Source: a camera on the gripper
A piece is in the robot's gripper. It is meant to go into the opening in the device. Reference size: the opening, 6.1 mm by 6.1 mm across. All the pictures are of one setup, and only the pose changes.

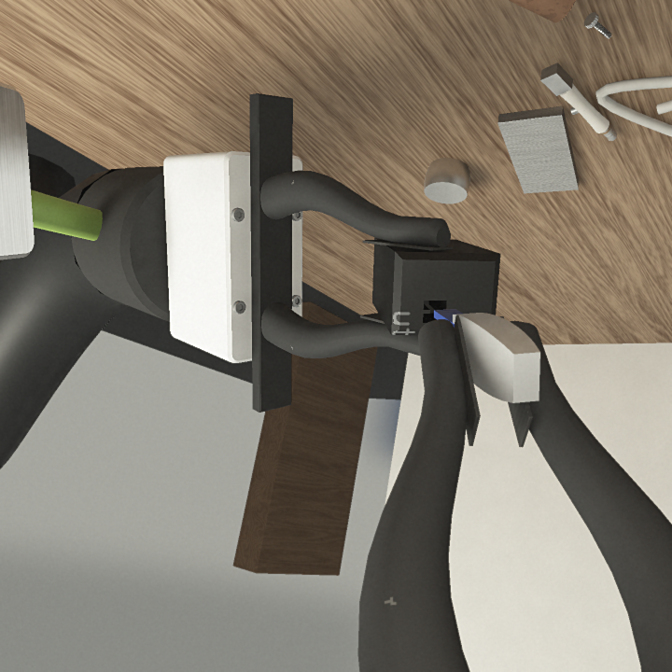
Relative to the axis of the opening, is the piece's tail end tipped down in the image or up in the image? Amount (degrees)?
0°
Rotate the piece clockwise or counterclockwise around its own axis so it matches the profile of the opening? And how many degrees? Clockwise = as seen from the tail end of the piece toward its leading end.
Clockwise, 4°

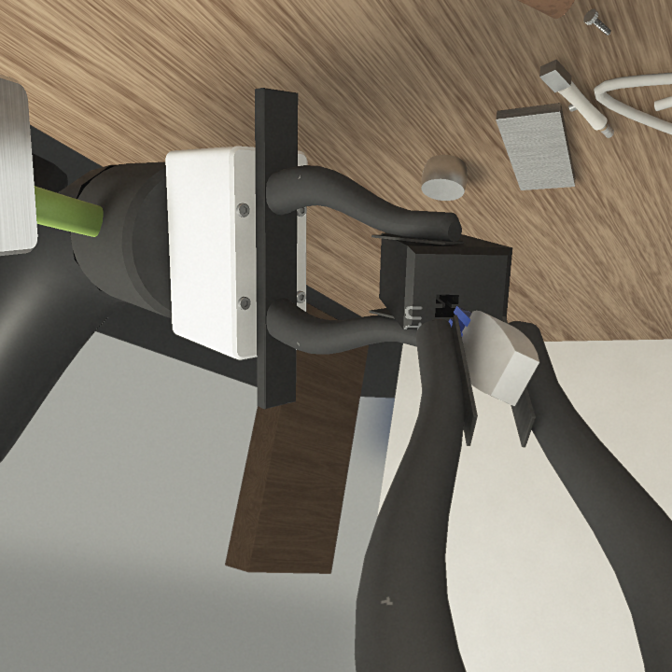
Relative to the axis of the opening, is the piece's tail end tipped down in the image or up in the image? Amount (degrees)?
0°
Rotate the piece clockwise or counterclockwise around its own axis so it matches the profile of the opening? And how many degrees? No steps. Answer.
Counterclockwise, 24°

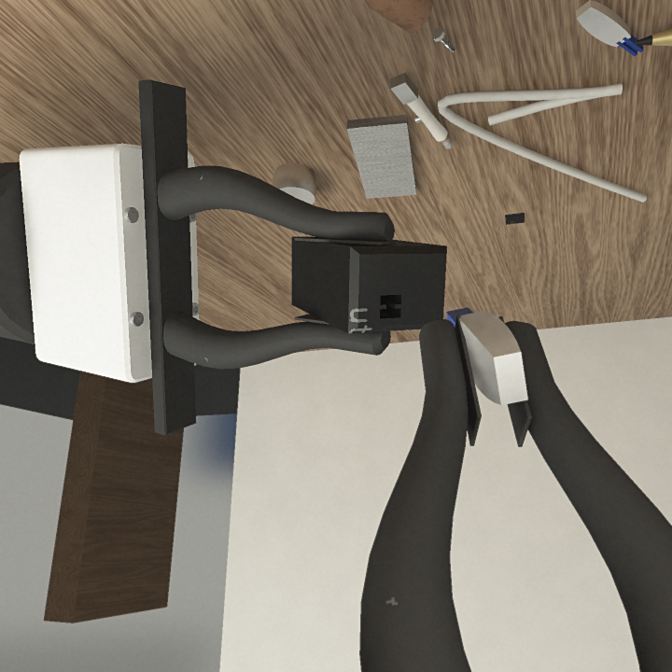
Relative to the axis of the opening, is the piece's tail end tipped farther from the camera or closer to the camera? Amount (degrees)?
Closer, 20°
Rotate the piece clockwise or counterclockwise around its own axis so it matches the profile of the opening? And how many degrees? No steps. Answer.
Clockwise, 13°

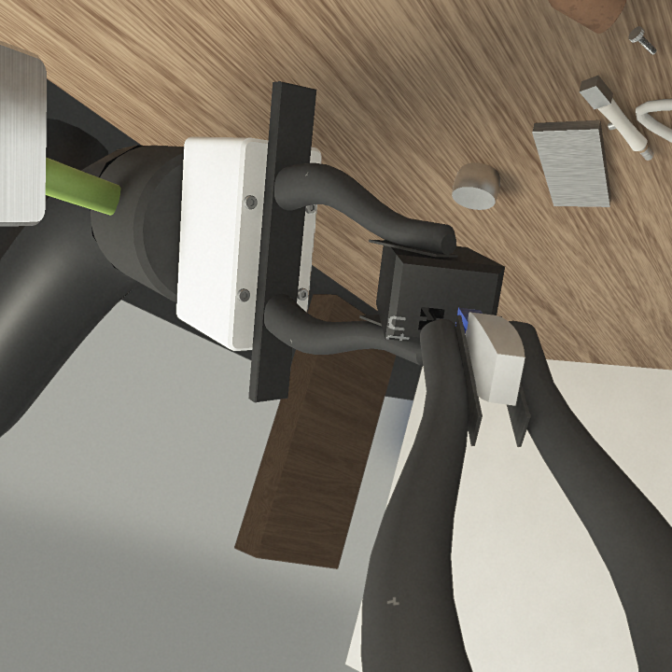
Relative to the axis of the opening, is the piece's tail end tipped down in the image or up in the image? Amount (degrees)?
0°
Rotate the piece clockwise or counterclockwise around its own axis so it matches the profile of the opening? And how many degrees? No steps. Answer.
0°

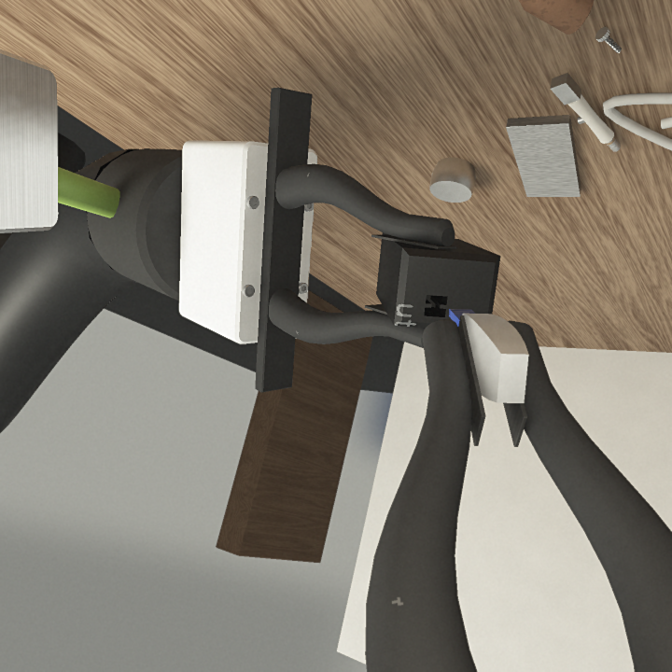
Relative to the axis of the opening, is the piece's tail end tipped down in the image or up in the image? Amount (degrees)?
Up, 1°
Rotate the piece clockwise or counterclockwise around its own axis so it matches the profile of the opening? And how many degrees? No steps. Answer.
Clockwise, 4°

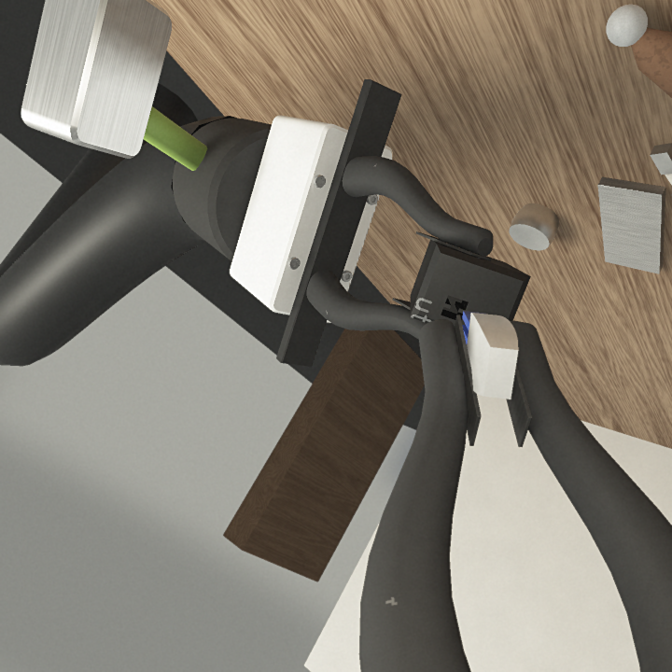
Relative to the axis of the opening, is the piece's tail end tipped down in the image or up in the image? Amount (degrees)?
0°
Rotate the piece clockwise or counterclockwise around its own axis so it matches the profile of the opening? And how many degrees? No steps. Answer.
Clockwise, 13°
